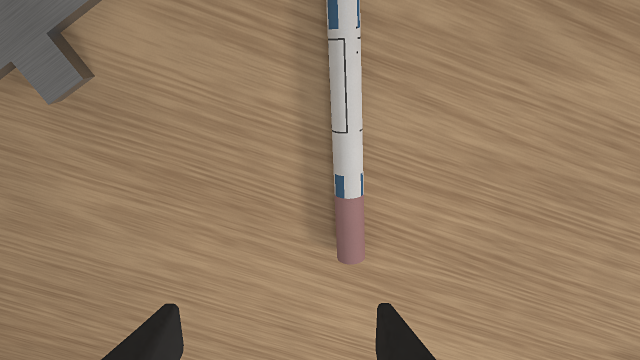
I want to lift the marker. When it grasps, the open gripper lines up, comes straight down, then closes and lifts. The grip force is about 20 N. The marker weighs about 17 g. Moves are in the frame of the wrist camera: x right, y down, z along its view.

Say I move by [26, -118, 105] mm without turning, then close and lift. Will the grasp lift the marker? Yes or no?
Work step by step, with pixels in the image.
Open fingertips: [306, 4] and [402, 4]
Their height above the table: 7 mm
Way in: clear.
The fingers overlap it by 9 mm from their tips.
Width at the pads: 15 mm
Once gripped, the pads press on it head-on.
Weight: about 17 g
Center of mass: [347, 140], 67 mm horizontally from the middle of where it's gripped
The pads can hold that.
Answer: Yes
